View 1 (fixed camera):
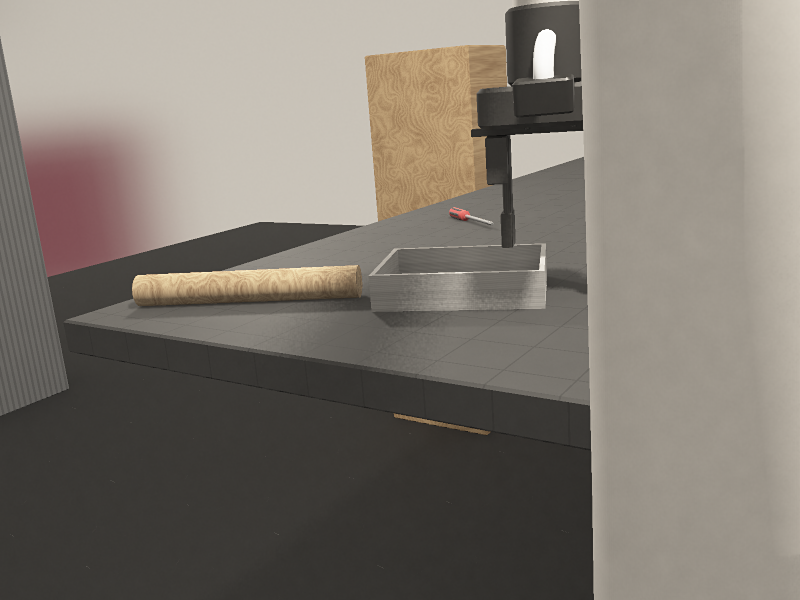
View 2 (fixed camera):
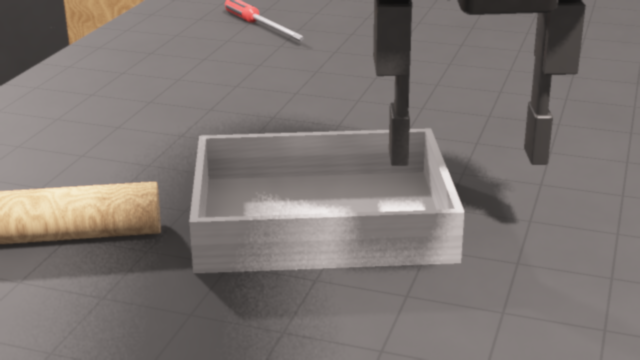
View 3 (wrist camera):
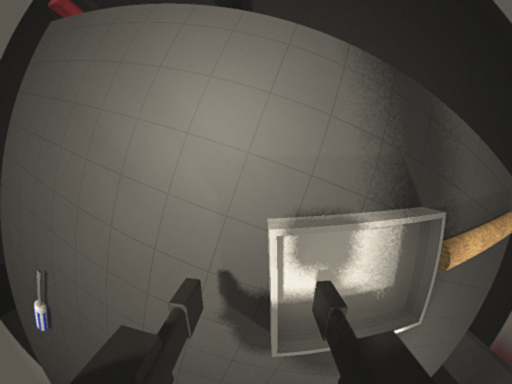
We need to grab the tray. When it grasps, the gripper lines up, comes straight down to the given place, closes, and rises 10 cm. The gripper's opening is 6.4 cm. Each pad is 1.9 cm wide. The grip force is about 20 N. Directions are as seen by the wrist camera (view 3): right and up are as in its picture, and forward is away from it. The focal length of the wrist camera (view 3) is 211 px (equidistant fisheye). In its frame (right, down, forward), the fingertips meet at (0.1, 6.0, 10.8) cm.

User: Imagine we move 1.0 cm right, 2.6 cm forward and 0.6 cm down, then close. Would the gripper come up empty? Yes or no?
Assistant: No
